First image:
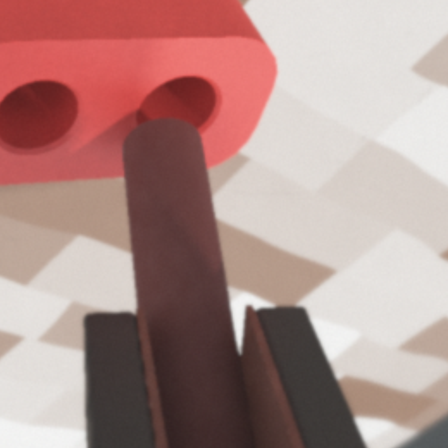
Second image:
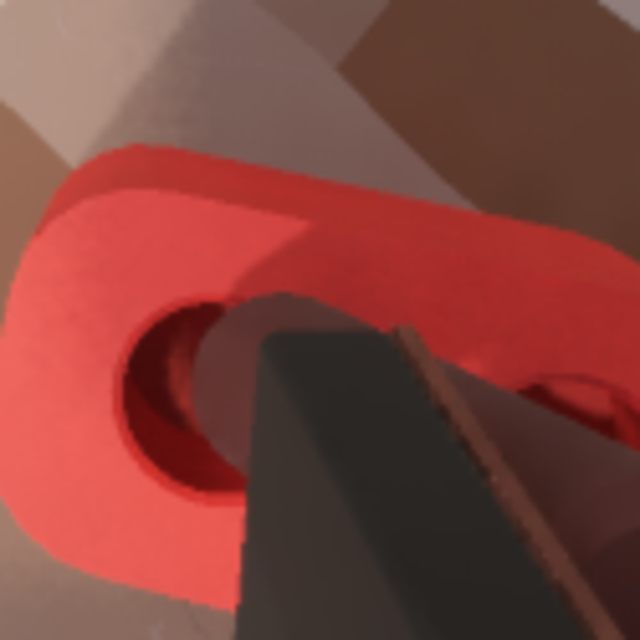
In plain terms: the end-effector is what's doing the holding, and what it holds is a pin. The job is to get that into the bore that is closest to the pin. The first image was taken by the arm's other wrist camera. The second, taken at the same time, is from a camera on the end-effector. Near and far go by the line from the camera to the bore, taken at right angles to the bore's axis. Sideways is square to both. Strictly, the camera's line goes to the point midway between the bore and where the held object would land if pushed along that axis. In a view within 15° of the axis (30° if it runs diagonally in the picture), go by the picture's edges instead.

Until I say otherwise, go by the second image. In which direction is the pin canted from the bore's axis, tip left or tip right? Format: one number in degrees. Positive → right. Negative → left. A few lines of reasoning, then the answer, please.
Tip at (277, 382)
30 mm back along its center line: (455, 495)
If it were straight, that would be at (308, 490)
The difference has a component of 149.0 px right
At about 21.44 px/mm, that's 149.0 / 21.44 = 6.9 mm
Its rear end leans asin(6.9 / 30) = 13° that way, so its tip points left
So: -13

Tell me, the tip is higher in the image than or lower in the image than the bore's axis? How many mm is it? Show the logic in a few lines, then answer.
Tip at (277, 382), bore at (219, 400)
Gap along the axis ≈ 3.2 mm
Pushed straight in, it lands at (275, 374)
Its miss has a component of 28.4 px up in the image
Scale that way ≈ 16.01 px/mm
Offset = 28.4 / 16.01 = 1.8 mm
So: 1.8 mm higher

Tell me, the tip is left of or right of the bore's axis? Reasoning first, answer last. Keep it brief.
Tip at (277, 382), bore at (219, 400)
Gap along the axis ≈ 3.2 mm
Pushed straight in, it lands at (275, 374)
Its miss has a component of 56.8 px right
Scale that way ≈ 16.33 px/mm
Offset = 56.8 / 16.33 = 3.5 mm
So: Right
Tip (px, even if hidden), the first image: (161, 141)
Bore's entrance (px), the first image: (177, 112)
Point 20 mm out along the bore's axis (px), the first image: (228, 212)
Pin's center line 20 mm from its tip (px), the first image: (175, 248)
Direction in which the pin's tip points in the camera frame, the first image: [-0.02, -0.80, 0.60]
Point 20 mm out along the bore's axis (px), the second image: (228, 466)
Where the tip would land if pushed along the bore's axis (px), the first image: (154, 126)
